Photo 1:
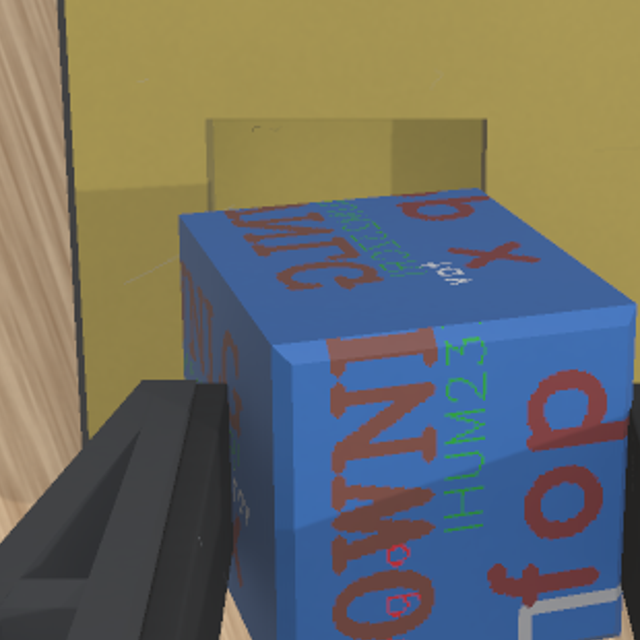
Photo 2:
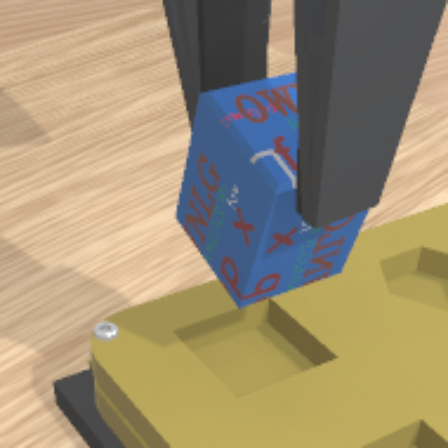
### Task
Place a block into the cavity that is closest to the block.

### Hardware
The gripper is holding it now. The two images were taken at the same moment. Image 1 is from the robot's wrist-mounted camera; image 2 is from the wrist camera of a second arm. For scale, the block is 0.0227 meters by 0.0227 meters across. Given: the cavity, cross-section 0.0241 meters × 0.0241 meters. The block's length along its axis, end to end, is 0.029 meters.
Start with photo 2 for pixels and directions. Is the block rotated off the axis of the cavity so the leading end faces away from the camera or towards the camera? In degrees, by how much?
14° away

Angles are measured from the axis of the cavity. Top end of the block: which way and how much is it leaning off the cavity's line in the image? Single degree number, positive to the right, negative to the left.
10°

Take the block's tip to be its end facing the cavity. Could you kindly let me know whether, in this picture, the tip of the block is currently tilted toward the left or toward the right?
The tip is tilted toward the left.

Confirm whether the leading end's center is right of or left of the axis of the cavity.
left

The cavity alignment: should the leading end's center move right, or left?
right

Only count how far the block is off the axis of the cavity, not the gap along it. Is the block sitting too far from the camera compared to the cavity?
Yes

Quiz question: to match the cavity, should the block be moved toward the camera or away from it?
Toward it
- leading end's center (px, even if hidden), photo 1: [329, 341]
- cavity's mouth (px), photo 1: [346, 252]
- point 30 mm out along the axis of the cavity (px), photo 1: [339, 385]
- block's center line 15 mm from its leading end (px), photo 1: [391, 418]
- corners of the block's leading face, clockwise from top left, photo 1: [189, 222], [461, 197], [457, 450], [198, 485]
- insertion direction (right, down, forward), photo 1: [0.00, -0.29, 0.96]
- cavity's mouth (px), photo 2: [254, 344]
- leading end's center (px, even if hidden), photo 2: [257, 248]
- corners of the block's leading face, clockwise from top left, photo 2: [181, 223], [273, 196], [332, 274], [239, 306]
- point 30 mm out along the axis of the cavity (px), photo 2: [263, 208]
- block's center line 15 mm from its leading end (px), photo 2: [277, 187]
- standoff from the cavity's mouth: 2.14 cm
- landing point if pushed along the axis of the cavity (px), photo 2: [251, 341]
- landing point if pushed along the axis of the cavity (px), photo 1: [336, 253]

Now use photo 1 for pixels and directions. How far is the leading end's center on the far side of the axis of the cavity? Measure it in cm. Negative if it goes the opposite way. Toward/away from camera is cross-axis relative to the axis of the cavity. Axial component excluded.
0.01

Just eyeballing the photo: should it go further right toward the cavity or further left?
It should go further right.

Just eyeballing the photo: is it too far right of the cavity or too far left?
It's too far left.
